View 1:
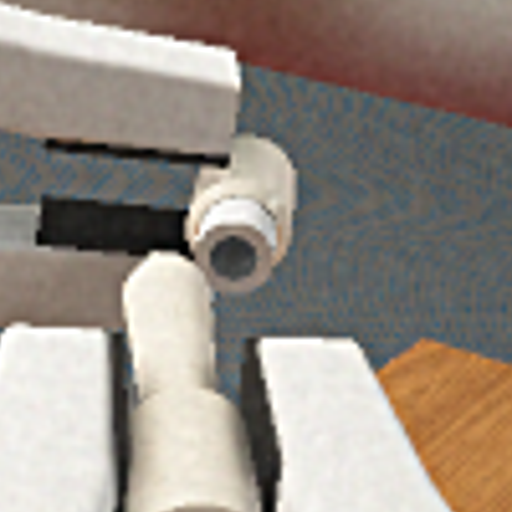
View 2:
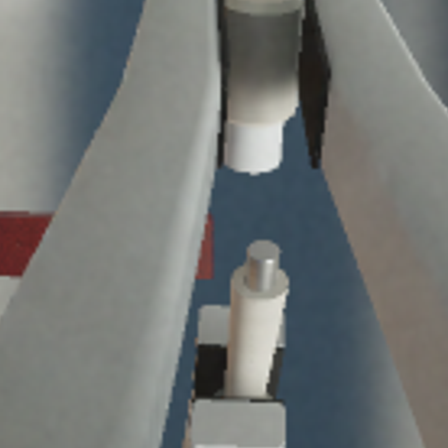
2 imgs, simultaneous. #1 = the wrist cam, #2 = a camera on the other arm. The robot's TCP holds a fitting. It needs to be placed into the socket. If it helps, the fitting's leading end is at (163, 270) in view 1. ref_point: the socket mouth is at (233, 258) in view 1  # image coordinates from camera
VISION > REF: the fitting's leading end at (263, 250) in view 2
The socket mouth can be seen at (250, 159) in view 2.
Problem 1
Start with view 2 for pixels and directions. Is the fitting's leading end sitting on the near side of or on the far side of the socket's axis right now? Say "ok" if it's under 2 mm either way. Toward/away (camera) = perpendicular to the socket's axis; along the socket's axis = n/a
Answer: near side
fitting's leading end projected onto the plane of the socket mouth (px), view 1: (174, 229)
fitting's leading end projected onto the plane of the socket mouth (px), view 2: (270, 181)
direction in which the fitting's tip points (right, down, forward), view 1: [0.10, -0.30, 0.95]
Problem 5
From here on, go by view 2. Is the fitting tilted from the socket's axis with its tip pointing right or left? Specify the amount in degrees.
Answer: right, 1°
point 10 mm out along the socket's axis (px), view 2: (245, 221)
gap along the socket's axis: 10.7 mm
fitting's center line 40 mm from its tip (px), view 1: (189, 491)
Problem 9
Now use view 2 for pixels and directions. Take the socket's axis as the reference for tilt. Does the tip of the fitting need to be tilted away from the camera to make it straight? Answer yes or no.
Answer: yes
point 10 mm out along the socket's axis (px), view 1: (226, 298)
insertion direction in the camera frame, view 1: [0.25, -0.29, 0.92]
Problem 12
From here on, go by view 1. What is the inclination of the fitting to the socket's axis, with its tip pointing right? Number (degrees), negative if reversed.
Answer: -9
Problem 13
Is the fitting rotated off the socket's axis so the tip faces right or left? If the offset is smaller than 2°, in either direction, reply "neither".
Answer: left
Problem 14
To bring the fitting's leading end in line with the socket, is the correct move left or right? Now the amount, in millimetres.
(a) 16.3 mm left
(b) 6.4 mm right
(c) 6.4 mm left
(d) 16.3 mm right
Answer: b
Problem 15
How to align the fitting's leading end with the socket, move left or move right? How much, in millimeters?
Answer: right, 6.4 mm
